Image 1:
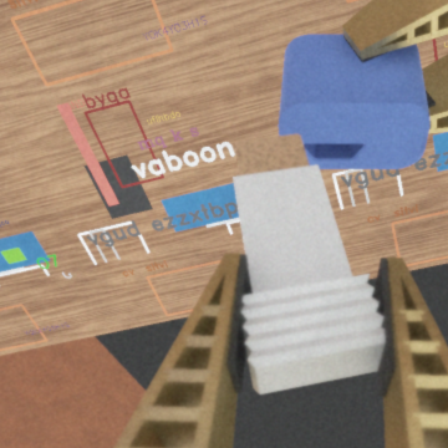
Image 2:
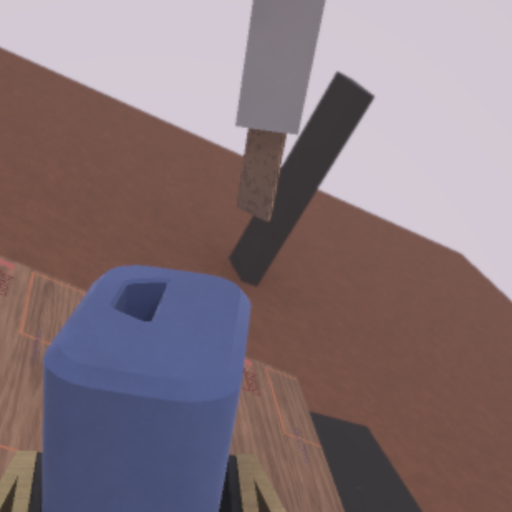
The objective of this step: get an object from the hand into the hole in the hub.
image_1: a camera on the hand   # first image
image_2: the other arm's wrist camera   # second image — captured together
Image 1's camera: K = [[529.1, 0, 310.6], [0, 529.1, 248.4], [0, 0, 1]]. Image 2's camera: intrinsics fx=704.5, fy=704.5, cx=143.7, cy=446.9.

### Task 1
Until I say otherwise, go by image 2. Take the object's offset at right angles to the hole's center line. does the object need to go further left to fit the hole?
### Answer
yes
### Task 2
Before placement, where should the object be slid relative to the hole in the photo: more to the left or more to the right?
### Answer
It should be slid more to the left.
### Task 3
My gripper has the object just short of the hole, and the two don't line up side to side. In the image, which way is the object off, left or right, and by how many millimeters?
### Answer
Right, 15 mm
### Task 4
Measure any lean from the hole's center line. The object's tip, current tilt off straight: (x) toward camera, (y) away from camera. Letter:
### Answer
y
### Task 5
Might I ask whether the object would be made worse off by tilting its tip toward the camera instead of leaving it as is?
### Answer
No
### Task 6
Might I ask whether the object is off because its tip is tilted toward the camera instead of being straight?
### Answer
No
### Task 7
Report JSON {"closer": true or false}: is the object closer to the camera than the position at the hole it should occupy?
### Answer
{"closer": false}
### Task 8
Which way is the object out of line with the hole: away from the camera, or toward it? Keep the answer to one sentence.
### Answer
It is out of line away from the camera.
